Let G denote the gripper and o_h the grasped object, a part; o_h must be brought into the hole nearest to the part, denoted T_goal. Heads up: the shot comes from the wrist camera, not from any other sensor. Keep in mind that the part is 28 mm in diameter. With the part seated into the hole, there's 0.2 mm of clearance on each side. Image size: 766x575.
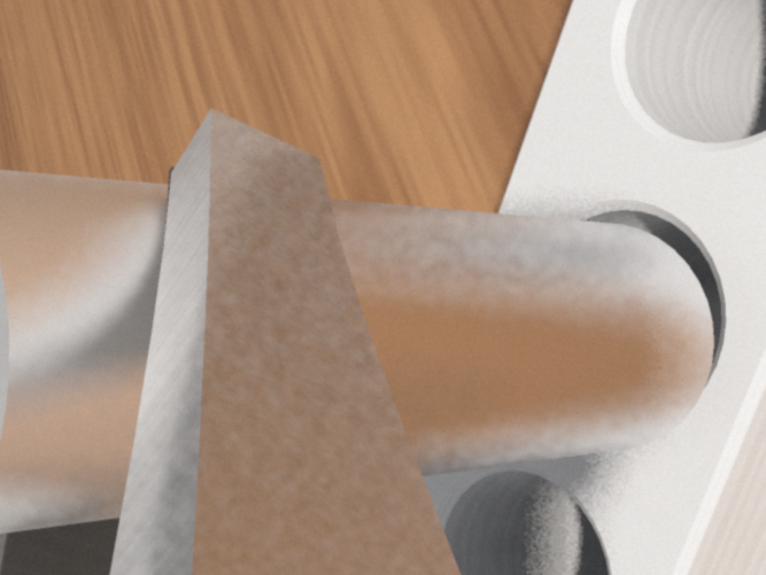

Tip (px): (603, 335)
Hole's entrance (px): (612, 316)
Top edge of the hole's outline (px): (620, 209)
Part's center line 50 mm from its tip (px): (318, 341)
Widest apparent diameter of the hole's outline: 216 px
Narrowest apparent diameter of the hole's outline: 193 px
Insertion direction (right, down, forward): [0.80, 0.10, 0.59]
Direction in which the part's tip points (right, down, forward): [0.78, 0.04, 0.63]
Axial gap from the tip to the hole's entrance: 7.8 mm
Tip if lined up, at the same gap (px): (576, 312)
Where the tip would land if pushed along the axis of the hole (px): (639, 338)

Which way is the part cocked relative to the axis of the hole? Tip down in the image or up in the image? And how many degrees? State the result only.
Up, 3.4°

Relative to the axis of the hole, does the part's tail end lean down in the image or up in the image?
Down

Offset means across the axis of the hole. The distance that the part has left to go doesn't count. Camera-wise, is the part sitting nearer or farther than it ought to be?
nearer

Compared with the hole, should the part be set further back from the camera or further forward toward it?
Further back

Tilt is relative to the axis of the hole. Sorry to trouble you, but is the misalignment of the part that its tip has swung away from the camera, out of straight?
Yes

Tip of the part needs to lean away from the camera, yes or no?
No
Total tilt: 4.3°
